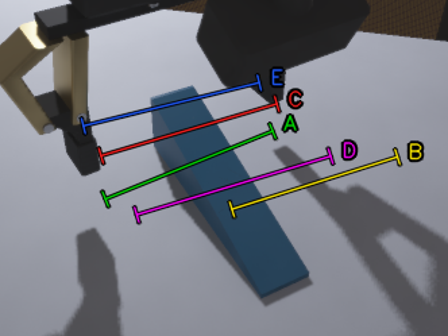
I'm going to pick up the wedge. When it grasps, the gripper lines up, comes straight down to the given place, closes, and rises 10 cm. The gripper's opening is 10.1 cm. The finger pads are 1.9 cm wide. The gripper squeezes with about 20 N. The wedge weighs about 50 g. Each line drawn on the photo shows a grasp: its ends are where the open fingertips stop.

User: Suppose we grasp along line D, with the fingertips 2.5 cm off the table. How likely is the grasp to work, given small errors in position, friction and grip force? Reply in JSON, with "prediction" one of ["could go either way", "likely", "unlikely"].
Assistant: {"prediction": "unlikely"}
